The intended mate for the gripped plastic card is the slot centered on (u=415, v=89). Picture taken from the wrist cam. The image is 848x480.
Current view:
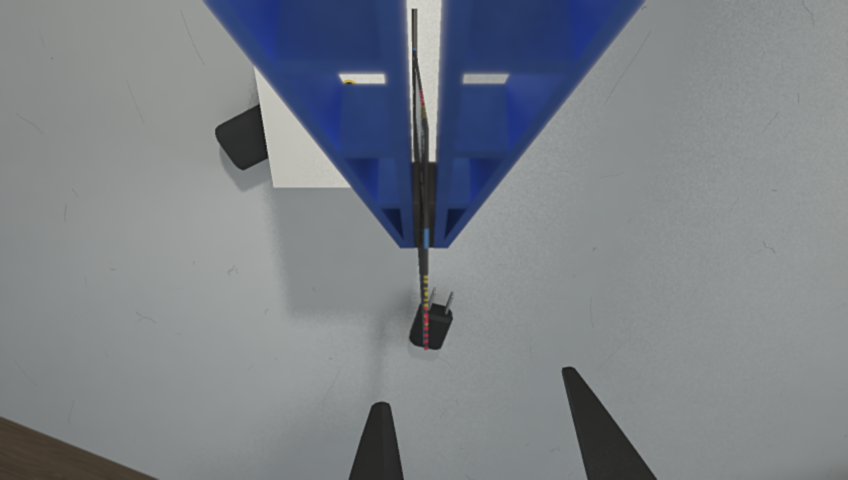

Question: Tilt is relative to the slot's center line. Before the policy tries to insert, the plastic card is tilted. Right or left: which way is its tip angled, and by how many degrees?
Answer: Left, 2.5 degrees
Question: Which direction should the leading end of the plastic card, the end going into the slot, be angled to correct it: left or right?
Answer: right
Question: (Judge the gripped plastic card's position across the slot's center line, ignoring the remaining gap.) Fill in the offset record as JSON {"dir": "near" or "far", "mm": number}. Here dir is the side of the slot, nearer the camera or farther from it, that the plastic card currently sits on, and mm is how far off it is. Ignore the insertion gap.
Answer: {"dir": "far", "mm": 9.5}
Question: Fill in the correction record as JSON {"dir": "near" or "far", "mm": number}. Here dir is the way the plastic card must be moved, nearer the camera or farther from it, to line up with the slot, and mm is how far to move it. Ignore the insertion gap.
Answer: {"dir": "near", "mm": 9.5}
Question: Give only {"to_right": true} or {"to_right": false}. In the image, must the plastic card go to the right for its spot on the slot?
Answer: {"to_right": false}
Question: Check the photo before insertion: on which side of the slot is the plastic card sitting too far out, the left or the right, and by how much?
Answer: The right, 0.6 mm
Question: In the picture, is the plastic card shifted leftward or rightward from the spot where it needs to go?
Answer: It's shifted rightward.
